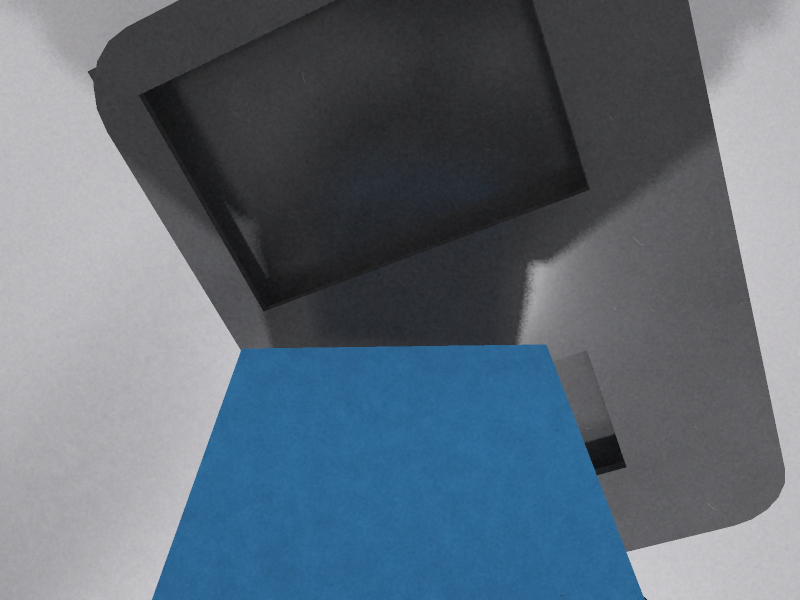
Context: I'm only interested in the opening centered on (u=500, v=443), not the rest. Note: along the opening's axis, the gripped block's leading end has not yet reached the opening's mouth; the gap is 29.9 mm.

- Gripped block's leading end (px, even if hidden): (395, 422)
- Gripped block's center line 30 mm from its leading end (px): (397, 554)
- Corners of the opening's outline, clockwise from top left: (371, 418), (586, 350), (626, 467), (427, 521)
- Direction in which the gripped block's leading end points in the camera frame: [-0.02, -0.50, 0.87]
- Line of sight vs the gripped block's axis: 41°
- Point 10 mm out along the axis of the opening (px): (504, 470)
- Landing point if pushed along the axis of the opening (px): (402, 343)
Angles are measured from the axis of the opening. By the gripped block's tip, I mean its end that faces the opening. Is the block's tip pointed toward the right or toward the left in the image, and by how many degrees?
Toward the left, 3°
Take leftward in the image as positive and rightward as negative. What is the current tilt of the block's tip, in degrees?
3°
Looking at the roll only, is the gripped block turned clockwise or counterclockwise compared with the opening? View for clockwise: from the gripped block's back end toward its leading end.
Clockwise
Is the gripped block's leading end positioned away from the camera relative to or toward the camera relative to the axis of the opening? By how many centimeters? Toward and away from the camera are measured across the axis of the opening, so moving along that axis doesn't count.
Toward, 3.02 cm
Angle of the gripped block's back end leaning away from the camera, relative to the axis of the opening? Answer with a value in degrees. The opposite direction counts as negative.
4
